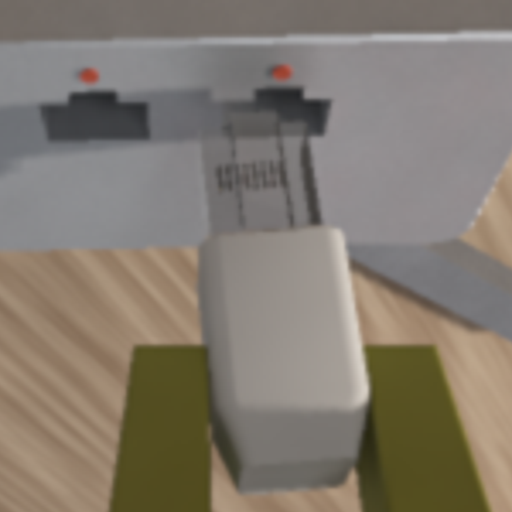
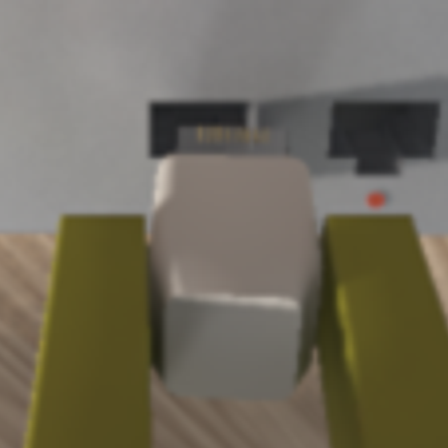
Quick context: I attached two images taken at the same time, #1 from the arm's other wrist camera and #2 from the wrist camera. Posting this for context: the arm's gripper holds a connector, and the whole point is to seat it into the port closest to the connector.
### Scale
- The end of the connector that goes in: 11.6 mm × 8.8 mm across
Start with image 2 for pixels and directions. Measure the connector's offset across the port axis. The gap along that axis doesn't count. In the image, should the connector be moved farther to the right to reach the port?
No

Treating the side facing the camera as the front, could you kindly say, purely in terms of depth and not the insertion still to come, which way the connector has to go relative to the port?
Toward the front

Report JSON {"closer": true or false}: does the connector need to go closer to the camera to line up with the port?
{"closer": true}

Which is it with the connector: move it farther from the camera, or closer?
Move it closer to the camera, 2 mm.

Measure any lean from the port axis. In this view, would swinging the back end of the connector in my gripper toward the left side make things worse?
Yes
